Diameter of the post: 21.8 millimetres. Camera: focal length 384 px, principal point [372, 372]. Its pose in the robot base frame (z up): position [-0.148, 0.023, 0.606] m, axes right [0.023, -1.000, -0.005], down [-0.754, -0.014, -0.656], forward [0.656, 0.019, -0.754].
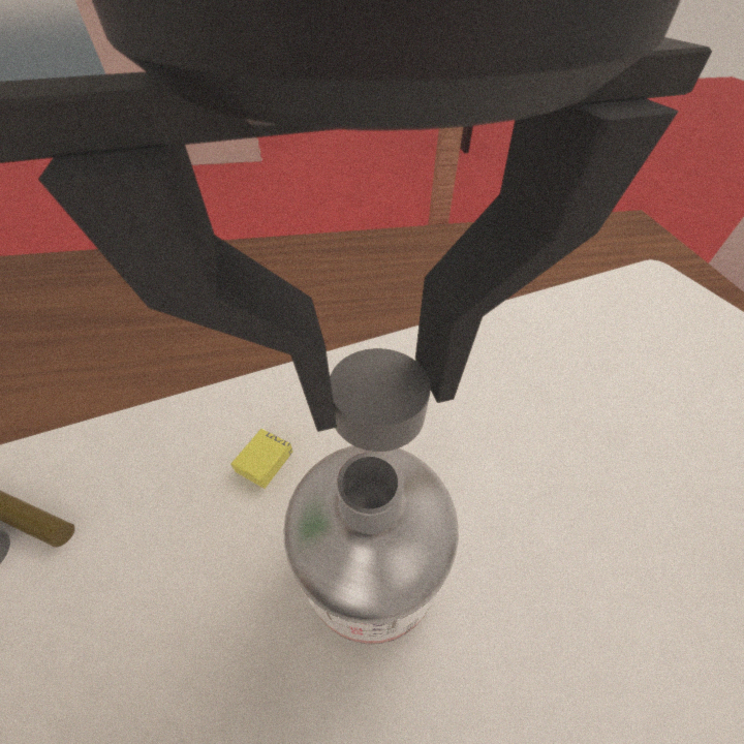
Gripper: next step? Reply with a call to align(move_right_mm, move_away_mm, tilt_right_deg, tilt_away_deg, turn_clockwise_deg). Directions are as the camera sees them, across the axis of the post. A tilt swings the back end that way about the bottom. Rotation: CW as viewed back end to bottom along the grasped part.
align(-2.4, -9.7, -2, -2, 0)
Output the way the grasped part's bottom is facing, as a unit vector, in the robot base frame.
[-0.04, 0.03, -1.00]
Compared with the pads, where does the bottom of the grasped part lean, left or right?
Left
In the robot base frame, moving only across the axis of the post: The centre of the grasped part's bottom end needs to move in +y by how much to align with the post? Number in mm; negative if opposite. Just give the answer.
2.2
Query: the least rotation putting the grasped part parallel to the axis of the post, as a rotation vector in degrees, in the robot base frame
[-2, -2, 0]
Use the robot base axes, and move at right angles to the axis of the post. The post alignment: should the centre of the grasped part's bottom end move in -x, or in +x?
-x
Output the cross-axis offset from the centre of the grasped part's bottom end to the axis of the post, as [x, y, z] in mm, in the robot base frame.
[-9.8, 2.2, 0.0]
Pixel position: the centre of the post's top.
[370, 481]
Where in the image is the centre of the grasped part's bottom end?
[377, 411]
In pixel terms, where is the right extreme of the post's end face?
[402, 481]
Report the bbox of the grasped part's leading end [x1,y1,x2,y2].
[330, 376, 424, 452]
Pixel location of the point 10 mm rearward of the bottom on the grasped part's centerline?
[379, 388]
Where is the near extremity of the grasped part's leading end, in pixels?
[378, 452]
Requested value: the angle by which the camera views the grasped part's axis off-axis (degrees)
38
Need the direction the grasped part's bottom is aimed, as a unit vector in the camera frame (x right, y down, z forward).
[-0.03, 0.69, 0.73]
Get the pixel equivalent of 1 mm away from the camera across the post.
2.9
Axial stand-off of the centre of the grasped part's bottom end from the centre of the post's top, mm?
25.1 mm
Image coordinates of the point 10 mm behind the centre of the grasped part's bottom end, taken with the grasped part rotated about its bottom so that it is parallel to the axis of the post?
[378, 389]
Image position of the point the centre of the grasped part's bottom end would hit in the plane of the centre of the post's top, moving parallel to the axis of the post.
[377, 454]
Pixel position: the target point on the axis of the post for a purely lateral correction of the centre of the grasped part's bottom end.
[369, 440]
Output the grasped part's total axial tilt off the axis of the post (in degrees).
3
